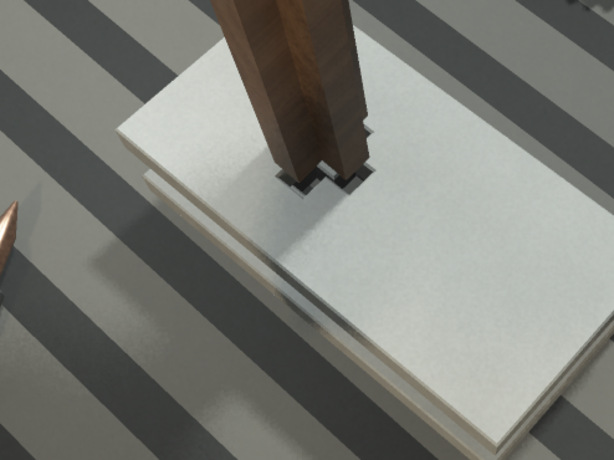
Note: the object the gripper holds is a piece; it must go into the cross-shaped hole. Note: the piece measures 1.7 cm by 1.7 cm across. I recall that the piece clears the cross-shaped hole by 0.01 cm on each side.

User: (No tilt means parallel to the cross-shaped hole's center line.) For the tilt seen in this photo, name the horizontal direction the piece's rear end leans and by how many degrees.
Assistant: Left, 2°
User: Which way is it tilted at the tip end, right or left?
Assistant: right
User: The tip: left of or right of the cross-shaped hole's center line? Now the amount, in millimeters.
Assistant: 0.0 mm
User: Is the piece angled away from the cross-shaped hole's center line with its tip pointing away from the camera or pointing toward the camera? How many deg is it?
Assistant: away, 4°
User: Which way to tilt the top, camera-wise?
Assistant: Away from the camera.
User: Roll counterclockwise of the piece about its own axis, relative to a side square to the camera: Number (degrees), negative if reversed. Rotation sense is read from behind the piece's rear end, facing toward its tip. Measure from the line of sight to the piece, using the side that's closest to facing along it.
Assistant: 32
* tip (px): (322, 141)
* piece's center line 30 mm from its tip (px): (291, 30)
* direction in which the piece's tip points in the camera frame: [0.00, 0.26, 0.97]
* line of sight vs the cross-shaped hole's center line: 34°
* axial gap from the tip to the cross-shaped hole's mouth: 3.6 mm
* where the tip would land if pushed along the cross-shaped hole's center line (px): (325, 153)
